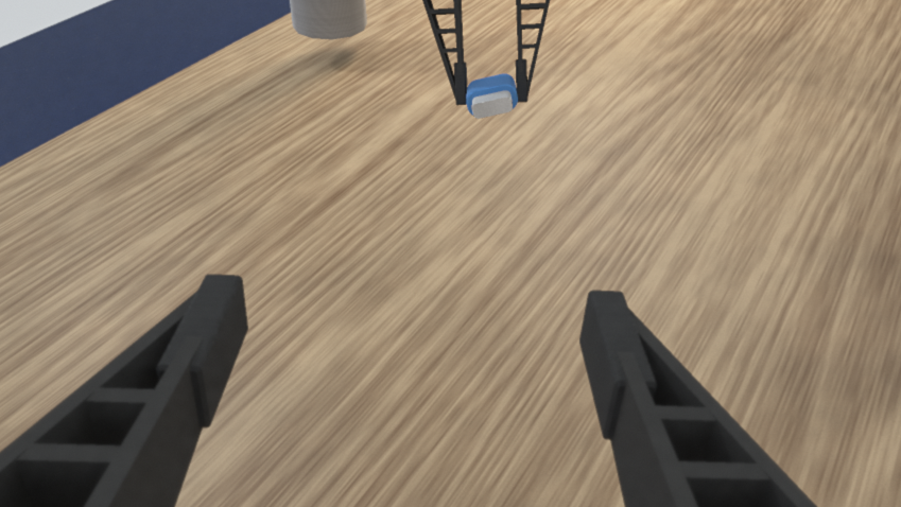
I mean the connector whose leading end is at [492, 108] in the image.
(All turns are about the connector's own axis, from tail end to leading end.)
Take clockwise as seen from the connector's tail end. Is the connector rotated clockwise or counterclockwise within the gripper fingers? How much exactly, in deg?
clockwise, 9 degrees
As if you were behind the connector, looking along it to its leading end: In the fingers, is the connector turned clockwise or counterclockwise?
clockwise
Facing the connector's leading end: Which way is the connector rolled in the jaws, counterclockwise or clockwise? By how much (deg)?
counterclockwise, 9 degrees
